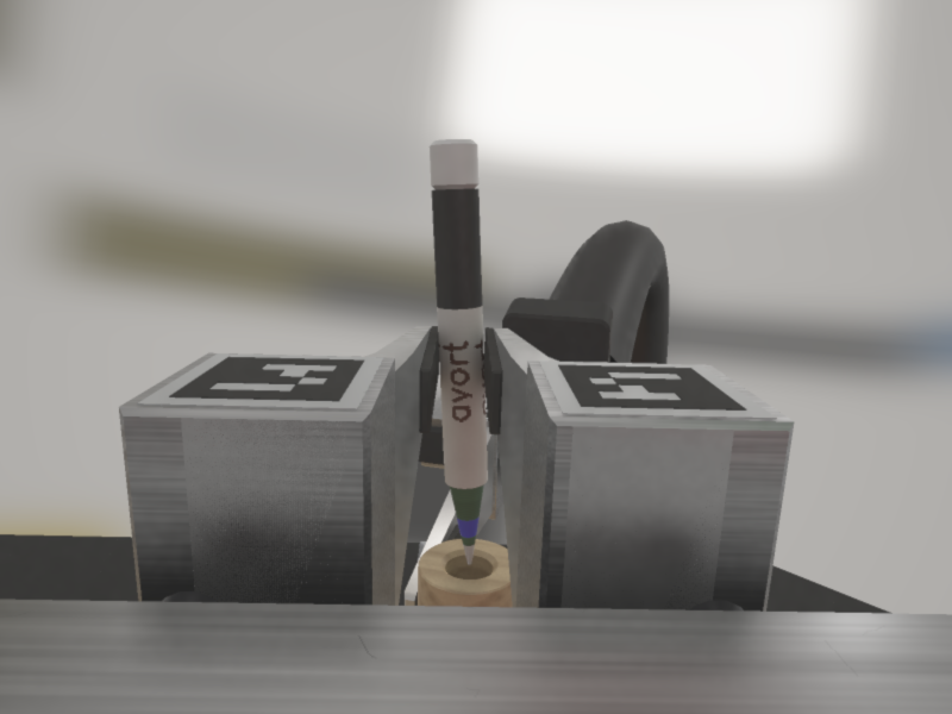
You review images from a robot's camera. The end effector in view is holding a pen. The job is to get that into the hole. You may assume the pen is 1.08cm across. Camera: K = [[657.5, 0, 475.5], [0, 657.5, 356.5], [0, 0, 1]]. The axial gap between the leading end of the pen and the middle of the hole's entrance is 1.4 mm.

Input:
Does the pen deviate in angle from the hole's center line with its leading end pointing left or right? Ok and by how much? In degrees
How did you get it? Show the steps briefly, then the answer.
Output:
Leading end at (469, 563)
50 mm back along its center line: (462, 379)
If it were straight, that would be at (475, 378)
The difference has a component of 12.5 px left
At about 4.11 px/mm, that's 12.5 / 4.11 = 3.0 mm
Its back end leans asin(3.0 / 50) = 3° that way, so its leading end points right
So: 3 degrees right

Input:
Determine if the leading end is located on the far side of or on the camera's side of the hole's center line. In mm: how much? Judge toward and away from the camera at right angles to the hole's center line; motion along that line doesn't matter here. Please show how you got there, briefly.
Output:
Leading end at (469, 563), hole at (469, 563)
Gap along the axis ≈ 1.4 mm
Pushed straight in, it lands at (469, 568)
Its miss has a component of 4.6 px towards the camera
Scale that way ≈ 2.06 px/mm
Offset = 4.6 / 2.06 = 2.2 mm
So: 2.2 mm to the camera's side
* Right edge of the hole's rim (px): (493, 564)
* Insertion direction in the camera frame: [-0.03, 0.97, 0.23]
